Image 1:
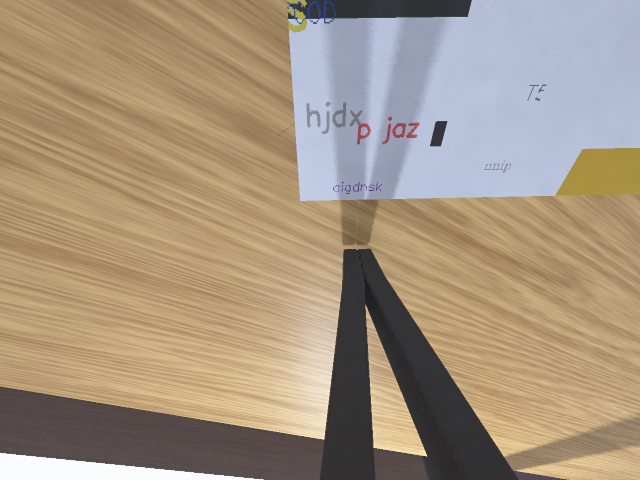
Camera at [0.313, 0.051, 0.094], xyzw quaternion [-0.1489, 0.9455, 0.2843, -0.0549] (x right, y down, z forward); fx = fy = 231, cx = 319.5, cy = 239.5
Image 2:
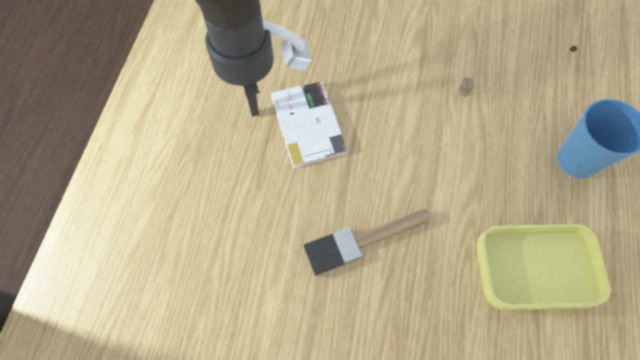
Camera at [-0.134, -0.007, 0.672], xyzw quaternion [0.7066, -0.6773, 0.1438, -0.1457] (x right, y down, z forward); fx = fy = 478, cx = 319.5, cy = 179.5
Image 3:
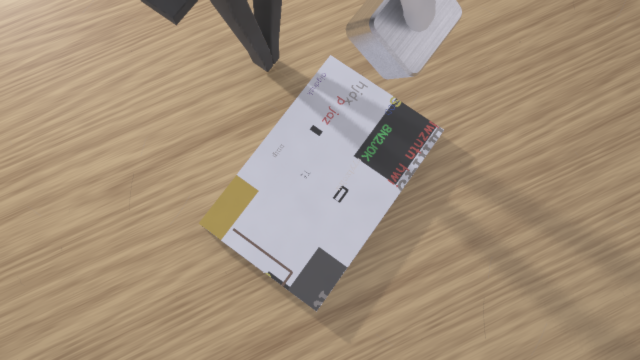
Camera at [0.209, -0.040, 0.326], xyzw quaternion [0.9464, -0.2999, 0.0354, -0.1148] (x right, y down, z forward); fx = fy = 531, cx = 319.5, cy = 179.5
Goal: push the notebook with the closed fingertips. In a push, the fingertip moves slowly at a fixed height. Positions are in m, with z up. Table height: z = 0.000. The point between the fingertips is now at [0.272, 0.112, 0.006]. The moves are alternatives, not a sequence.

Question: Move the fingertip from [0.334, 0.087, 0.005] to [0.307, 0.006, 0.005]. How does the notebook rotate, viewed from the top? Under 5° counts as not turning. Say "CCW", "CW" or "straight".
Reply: CW

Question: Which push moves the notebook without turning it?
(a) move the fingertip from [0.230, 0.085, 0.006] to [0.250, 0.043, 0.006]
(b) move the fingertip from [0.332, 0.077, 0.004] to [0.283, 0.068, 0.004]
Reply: (a)

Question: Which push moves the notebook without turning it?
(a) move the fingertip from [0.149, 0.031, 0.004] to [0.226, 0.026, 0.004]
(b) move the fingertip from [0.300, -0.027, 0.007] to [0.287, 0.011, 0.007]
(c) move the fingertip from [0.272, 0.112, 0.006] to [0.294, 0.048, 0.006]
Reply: (a)

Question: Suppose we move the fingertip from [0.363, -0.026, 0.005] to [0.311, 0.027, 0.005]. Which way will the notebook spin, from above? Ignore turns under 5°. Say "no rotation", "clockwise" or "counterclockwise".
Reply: counterclockwise

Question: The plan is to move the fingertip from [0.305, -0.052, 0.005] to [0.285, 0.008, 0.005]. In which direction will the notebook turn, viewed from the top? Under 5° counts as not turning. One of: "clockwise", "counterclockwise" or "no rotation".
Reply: counterclockwise

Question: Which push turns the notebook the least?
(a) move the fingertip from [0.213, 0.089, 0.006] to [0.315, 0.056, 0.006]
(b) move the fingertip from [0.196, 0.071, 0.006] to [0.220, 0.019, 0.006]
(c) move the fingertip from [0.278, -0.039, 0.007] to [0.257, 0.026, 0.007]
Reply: (c)
